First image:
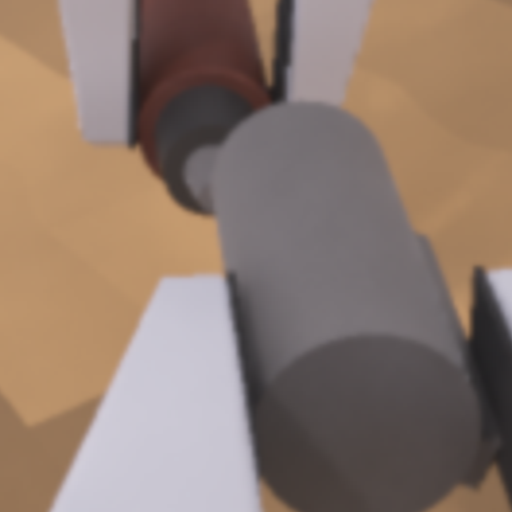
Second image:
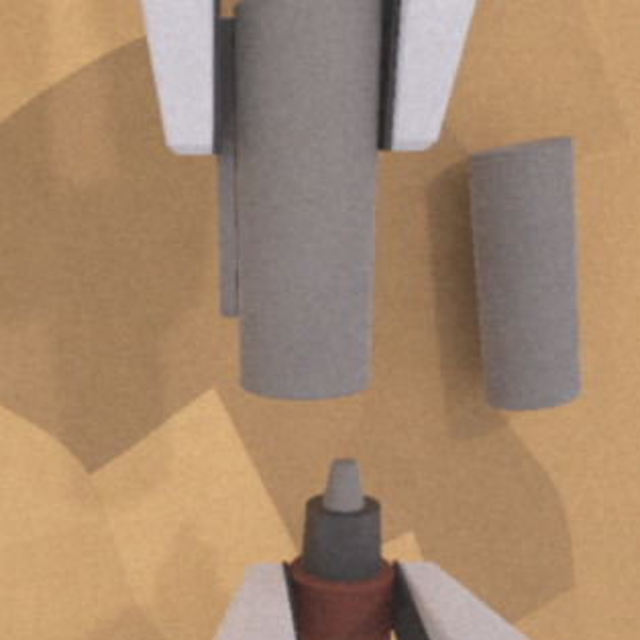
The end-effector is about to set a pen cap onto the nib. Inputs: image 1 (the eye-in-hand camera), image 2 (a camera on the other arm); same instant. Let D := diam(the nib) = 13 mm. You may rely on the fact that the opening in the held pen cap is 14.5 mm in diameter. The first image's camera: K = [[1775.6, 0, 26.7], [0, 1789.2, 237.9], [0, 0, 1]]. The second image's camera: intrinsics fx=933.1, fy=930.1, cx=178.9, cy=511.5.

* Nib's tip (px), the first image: (216, 197)
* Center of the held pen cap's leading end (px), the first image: (298, 181)
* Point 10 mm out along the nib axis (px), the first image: (221, 238)
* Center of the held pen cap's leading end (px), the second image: (303, 384)
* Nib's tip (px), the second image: (344, 461)
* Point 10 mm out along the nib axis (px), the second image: (346, 398)
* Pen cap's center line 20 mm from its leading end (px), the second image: (305, 238)
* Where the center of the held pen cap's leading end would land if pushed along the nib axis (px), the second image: (302, 480)
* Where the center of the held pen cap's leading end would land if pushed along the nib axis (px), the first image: (285, 125)
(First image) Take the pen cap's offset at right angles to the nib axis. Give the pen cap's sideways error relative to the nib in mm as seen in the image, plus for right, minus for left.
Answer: +9.0 mm
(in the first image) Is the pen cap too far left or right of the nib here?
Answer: right
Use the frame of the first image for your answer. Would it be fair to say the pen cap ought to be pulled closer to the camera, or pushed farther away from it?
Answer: pushed
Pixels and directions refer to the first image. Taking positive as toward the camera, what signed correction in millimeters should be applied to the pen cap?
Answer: -7.0 mm
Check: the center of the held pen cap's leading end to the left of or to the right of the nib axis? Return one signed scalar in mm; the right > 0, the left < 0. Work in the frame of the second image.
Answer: -6.2
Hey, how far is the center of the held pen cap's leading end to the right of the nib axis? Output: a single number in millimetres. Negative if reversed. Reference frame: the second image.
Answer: -6.2
